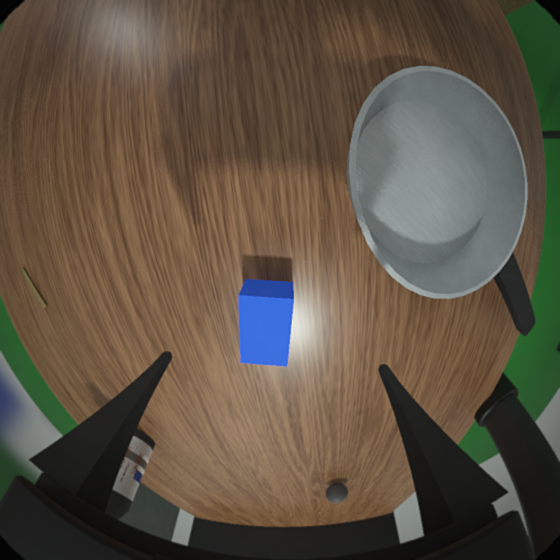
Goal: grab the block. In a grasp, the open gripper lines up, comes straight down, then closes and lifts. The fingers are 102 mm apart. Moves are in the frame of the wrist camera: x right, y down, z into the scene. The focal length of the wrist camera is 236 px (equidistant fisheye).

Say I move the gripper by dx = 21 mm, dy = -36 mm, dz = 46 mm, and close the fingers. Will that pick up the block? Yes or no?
No

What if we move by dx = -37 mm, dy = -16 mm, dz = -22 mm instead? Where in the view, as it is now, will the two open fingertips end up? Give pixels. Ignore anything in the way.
(85, 325) and (310, 354)

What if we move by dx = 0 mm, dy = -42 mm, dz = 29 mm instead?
(189, 271) and (363, 280)

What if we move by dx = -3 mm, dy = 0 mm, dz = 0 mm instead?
(166, 354) and (374, 367)

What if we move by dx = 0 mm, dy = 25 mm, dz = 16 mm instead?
(188, 385) and (363, 396)
